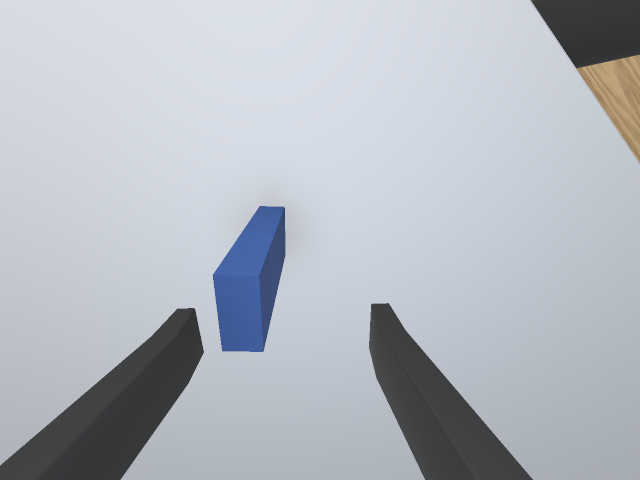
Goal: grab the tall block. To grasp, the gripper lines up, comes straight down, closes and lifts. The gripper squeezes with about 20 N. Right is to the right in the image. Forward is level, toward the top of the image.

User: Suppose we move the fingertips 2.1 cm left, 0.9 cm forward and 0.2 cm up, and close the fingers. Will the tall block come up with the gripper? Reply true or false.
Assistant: false
